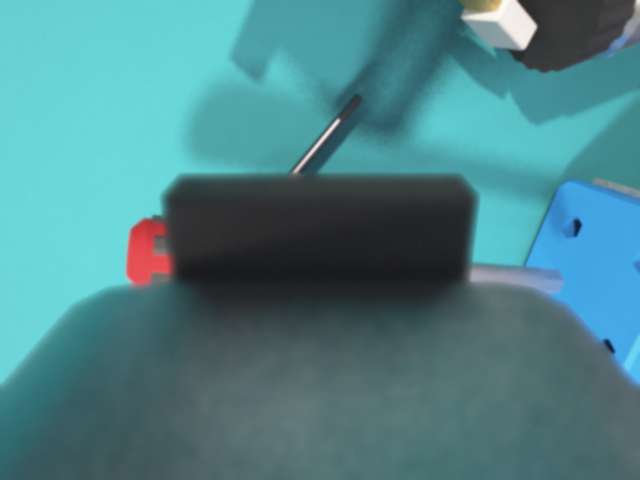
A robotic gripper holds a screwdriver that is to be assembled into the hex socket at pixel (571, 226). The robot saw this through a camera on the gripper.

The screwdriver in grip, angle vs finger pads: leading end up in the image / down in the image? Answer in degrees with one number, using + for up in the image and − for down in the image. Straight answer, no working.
-13
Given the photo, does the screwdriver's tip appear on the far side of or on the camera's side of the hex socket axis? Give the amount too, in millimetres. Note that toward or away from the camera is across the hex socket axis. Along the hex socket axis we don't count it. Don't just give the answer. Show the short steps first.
Leading end at (554, 281), hex socket at (571, 226)
Gap along the axis ≈ 11.1 mm
Pushed straight in, it lands at (575, 284)
Its miss has a component of 16.8 px towards the camera
Scale that way ≈ 2.14 px/mm
Offset = 16.8 / 2.14 = 7.9 mm
Answer: camera's side, 7.9 mm
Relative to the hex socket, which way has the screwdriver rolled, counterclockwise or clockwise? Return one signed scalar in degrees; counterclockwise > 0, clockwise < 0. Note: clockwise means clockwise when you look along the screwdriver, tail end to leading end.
0
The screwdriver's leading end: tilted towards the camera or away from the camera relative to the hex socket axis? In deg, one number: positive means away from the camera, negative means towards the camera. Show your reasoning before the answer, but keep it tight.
If it were straight, the screwdriver would be seen about 42° from end-on
It's seen about 42° from end-on
Its tail end leans 42 - 42 = 0°
Answer: 0
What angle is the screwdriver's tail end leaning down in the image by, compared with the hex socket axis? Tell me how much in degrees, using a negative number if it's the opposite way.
4
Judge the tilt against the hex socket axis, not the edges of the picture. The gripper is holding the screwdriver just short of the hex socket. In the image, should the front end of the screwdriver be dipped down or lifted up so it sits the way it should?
down
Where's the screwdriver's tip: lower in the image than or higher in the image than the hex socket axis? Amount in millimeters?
lower, 21.8 mm
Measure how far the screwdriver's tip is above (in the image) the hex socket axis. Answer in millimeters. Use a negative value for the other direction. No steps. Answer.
-21.8
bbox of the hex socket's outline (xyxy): [561, 215, 581, 238]
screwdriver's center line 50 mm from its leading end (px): (446, 274)
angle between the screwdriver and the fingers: 70°
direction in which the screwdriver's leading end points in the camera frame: [0.91, 0.08, 0.40]
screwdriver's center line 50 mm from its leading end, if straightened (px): (447, 264)
